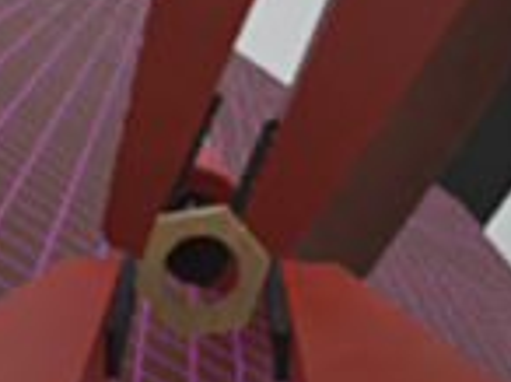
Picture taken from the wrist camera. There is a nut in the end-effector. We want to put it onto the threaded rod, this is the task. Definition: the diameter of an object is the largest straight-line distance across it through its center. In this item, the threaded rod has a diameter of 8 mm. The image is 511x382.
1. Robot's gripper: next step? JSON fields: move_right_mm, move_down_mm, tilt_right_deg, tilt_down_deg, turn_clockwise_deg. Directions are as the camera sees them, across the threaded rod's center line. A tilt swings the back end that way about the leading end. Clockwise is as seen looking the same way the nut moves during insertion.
{"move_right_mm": -0.5, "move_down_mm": -1.4, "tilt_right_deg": 3, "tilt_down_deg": 3, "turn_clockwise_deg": 0}
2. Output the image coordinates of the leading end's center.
[202, 267]
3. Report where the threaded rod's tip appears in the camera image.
[197, 252]
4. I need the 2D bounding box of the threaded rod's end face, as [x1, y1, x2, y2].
[163, 219, 231, 285]
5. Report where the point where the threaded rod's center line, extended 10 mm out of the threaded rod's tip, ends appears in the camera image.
[199, 267]
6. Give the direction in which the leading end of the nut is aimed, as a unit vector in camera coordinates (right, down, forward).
[0.01, 0.05, 1.00]
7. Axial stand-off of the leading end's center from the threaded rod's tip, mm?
Can't tell exactly when looking along the axis: roughly 0 to 5 mm. A look from the side would settle it.
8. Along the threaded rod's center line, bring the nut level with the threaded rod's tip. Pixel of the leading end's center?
[201, 264]
